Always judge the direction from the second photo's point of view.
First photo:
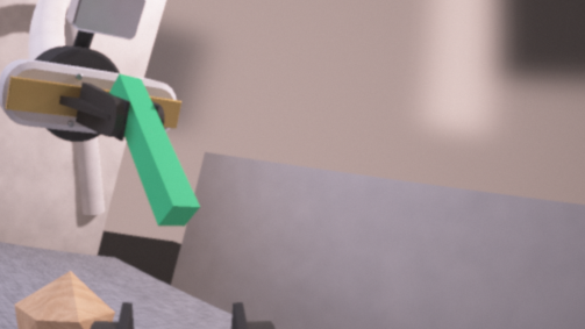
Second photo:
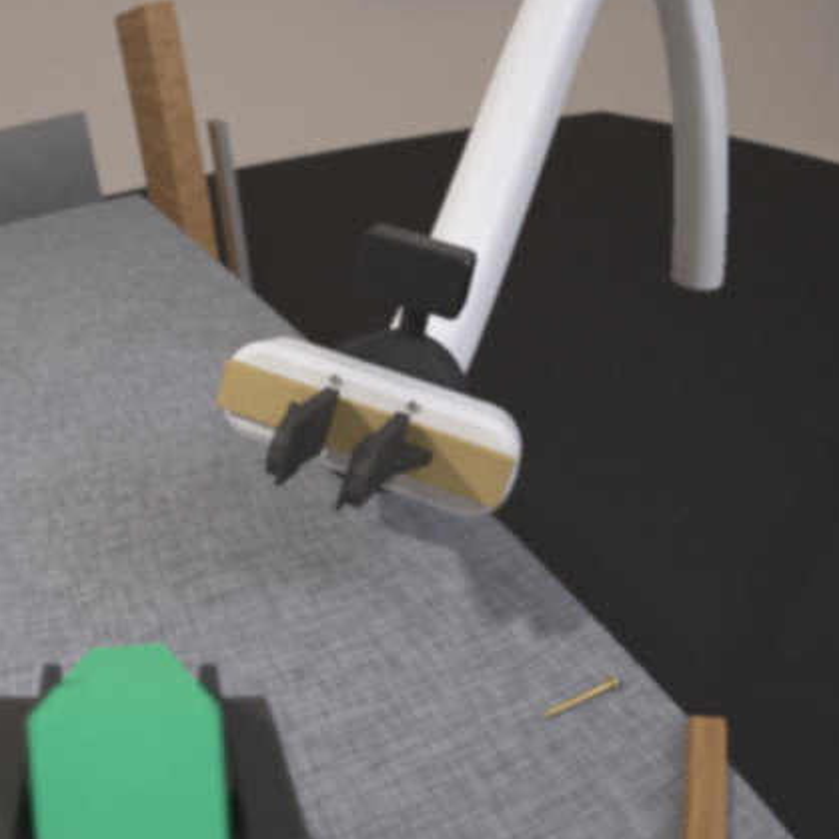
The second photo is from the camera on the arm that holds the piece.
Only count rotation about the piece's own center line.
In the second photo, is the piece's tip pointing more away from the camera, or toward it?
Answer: away
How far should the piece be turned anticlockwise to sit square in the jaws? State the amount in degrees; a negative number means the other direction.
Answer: -3.8
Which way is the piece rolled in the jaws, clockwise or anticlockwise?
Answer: anticlockwise
